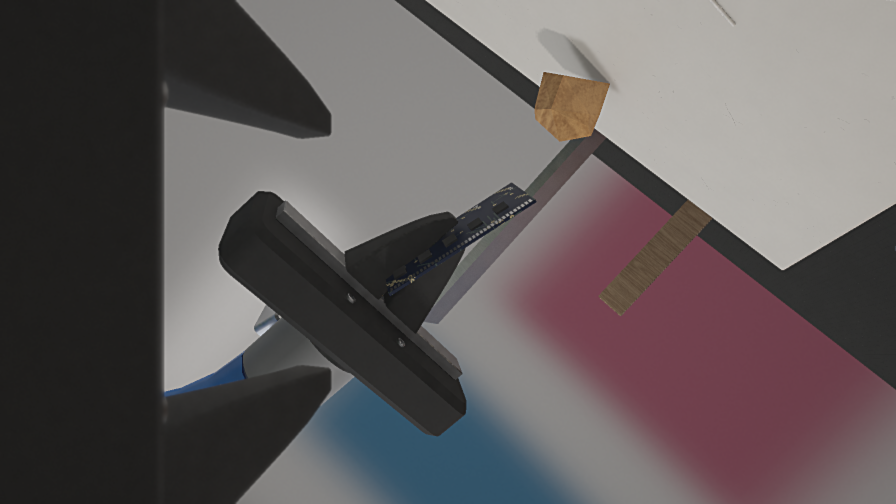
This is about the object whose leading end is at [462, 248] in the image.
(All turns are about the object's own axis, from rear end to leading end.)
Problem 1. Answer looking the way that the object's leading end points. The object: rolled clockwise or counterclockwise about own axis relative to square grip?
Counterclockwise
